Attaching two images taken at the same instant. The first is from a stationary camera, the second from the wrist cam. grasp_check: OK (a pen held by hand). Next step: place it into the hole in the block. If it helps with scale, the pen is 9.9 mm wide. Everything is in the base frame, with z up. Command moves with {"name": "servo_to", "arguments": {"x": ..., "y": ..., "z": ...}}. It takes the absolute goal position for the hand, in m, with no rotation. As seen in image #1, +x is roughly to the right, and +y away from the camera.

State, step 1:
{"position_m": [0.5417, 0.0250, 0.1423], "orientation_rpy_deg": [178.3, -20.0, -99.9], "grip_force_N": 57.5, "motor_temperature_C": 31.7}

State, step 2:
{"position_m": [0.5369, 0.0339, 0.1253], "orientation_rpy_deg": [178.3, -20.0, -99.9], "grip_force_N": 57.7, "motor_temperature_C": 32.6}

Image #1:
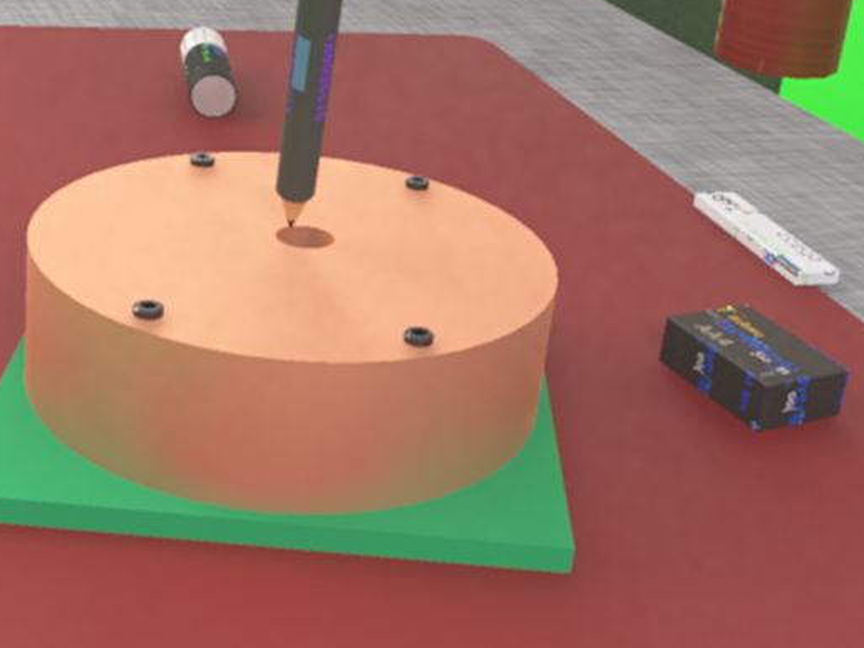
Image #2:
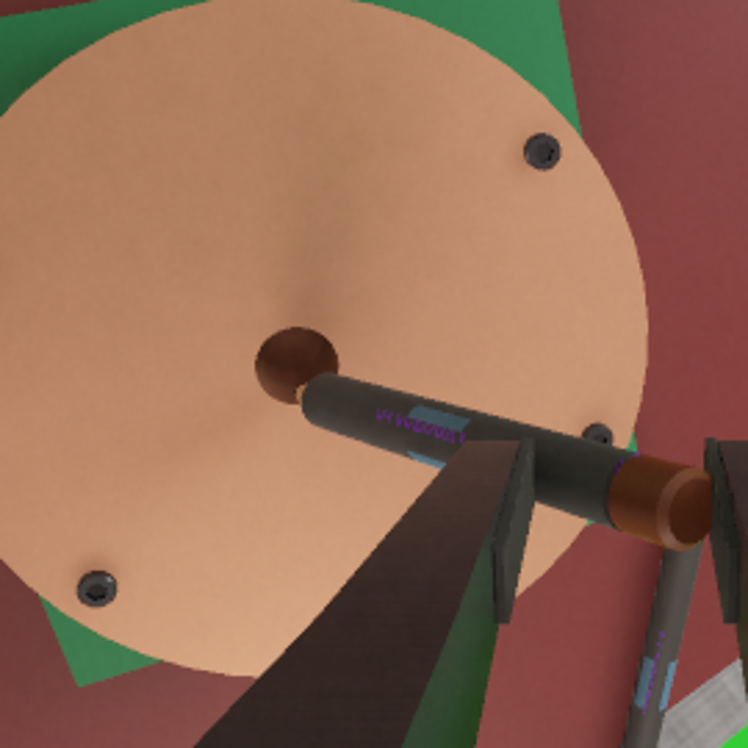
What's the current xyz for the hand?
[0.5369, 0.0339, 0.1253]

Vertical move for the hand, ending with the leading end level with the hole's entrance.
{"name": "servo_to", "arguments": {"x": 0.5369, "y": 0.0339, "z": 0.1233}}
